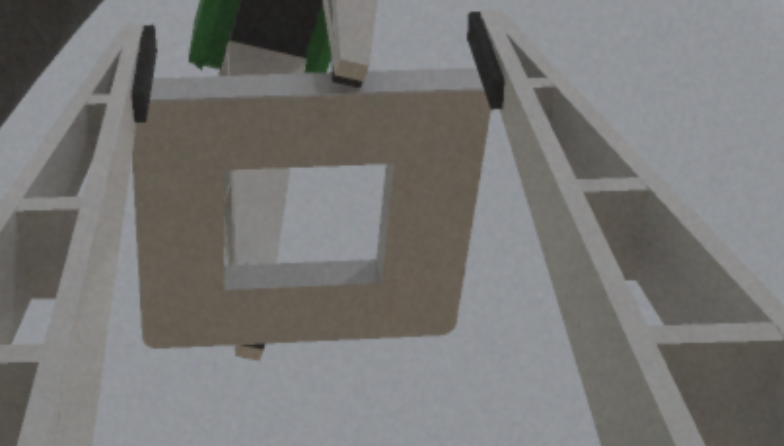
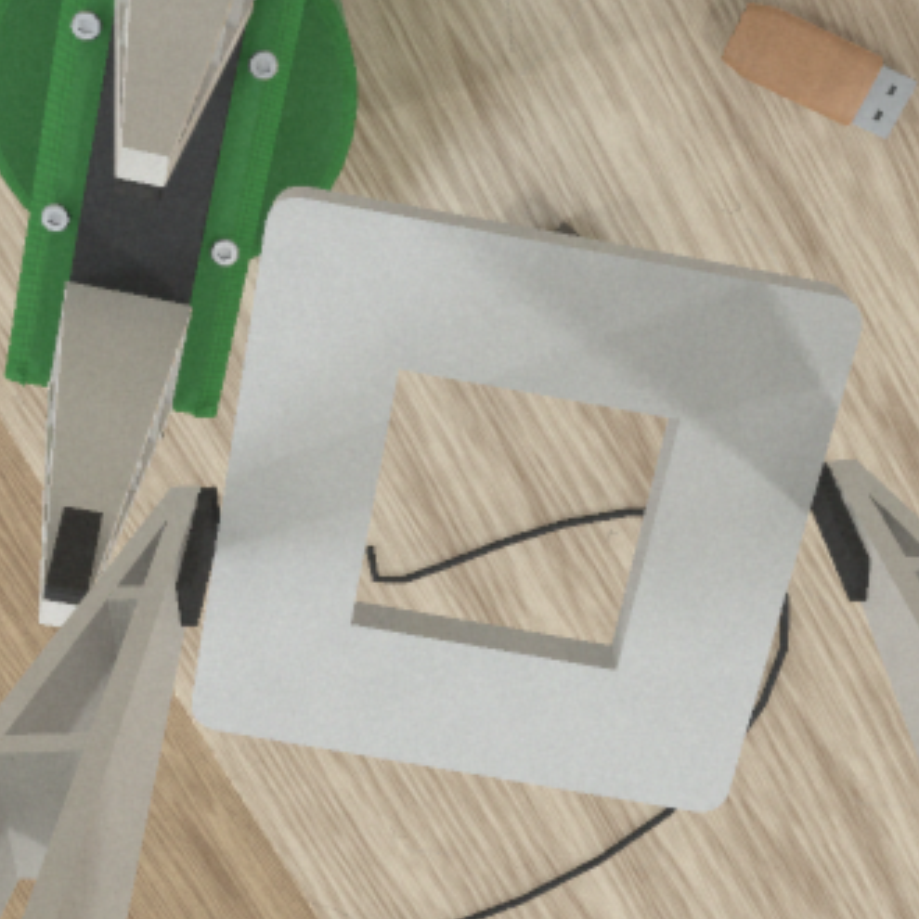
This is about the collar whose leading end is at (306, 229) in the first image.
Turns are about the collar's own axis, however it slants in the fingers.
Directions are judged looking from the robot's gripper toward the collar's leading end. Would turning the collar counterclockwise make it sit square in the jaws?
yes
